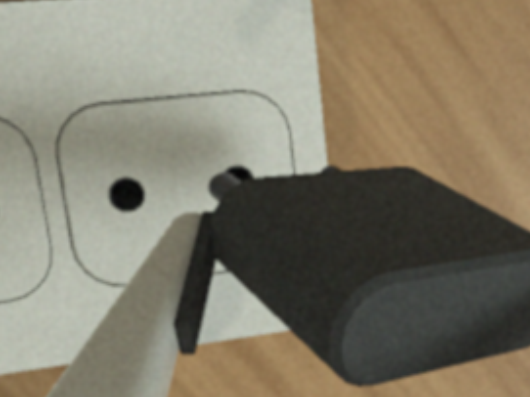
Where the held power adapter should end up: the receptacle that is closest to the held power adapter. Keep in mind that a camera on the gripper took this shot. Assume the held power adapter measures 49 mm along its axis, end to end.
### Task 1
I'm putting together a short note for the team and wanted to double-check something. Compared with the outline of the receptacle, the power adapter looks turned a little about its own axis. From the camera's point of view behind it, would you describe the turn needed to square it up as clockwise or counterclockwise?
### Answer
Counterclockwise

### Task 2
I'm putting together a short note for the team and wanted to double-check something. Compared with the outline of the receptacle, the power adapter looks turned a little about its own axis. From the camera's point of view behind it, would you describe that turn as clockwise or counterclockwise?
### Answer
Clockwise

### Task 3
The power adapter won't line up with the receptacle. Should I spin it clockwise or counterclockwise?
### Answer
Spin it 7° counterclockwise.

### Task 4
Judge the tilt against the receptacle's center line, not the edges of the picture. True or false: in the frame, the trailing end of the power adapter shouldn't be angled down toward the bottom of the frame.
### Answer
True

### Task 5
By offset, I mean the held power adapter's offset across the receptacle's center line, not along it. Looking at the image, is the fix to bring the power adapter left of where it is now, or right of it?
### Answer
The fix is to bring it left.

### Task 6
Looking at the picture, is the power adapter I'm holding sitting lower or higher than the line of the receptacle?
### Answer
higher

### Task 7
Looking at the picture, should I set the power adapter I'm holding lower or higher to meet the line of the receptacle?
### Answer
lower

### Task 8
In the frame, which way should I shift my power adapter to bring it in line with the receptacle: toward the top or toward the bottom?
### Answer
bottom

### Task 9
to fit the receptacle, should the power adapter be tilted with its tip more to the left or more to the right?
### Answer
right

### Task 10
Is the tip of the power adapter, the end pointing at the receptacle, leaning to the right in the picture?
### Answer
No
